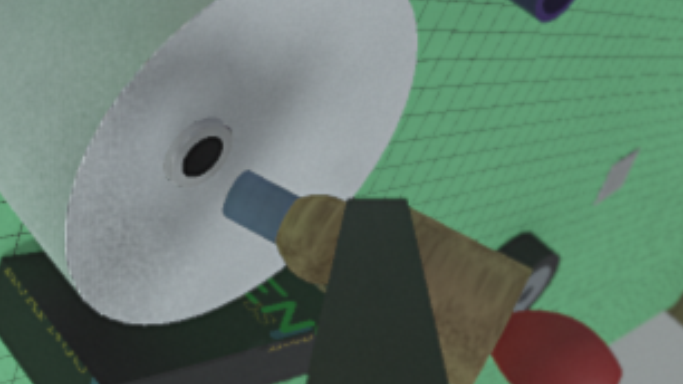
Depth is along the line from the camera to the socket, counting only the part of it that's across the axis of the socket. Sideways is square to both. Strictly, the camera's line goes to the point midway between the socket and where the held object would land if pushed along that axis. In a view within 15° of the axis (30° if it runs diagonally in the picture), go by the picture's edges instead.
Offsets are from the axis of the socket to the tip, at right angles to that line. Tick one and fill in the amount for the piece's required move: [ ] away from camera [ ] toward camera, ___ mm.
Away from camera, 3 mm
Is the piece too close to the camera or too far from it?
Too close
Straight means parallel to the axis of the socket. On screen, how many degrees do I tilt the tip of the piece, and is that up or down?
15.8°, up
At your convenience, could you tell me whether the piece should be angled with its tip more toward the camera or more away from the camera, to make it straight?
Away
